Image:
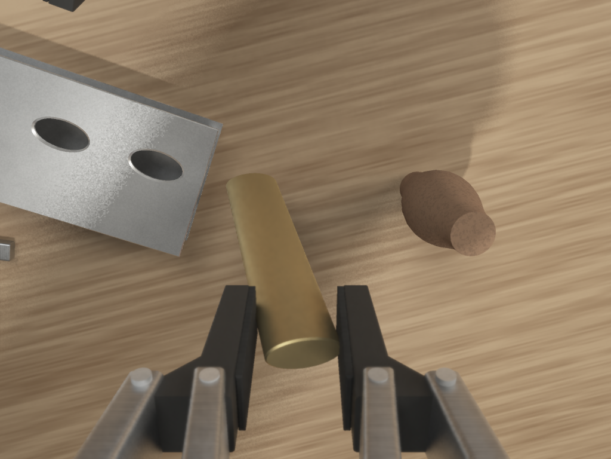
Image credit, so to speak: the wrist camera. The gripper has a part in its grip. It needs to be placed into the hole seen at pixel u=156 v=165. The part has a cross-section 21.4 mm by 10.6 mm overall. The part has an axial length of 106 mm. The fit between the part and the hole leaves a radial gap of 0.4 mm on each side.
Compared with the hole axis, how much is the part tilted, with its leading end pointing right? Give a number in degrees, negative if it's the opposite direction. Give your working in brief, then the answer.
Leading end at (251, 184)
50 mm back along its center line: (270, 245)
If it were straight, that would be at (247, 213)
The difference has a component of 21.7 px right
At about 2.93 px/mm, that's 21.7 / 2.93 = 7.4 mm
Its back end leans asin(7.4 / 50) = 9° that way, so its leading end points left
Answer: -9

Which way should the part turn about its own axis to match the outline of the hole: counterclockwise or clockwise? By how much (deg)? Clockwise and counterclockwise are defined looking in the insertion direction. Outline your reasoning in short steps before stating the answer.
Across its leading end, its midline runs from (227, 185) to (274, 182)
Matched to the hole, that would run from (228, 178) to (273, 190)
So it's rolled about 20° counterclockwise
Answer: Clockwise, 20°

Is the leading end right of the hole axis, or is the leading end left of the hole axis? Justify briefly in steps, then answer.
Leading end at (251, 184), hole at (156, 165)
Gap along the axis ≈ 5.0 mm
Pushed straight in, it lands at (251, 182)
Its miss has a component of 94.4 px right
Scale that way ≈ 2.38 px/mm
Offset = 94.4 / 2.38 = 39.7 mm
Answer: Right

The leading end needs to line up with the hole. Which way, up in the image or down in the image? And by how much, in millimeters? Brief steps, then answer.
Leading end at (251, 184), hole at (156, 165)
Gap along the axis ≈ 5.0 mm
Pushed straight in, it lands at (251, 182)
Its miss has a component of 17.3 px down in the image
Scale that way ≈ 2.34 px/mm
Offset = 17.3 / 2.34 = 7.4 mm
Answer: Up, 7.4 mm

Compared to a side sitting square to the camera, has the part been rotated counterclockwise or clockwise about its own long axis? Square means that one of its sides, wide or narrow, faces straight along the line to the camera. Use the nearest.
Clockwise

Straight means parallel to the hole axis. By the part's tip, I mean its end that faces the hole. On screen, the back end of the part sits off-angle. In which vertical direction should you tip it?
Up

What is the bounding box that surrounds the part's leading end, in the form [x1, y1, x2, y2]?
[227, 173, 274, 194]

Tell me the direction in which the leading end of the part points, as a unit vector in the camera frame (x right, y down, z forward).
[-0.21, -0.49, 0.85]

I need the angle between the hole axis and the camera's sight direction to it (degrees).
14°
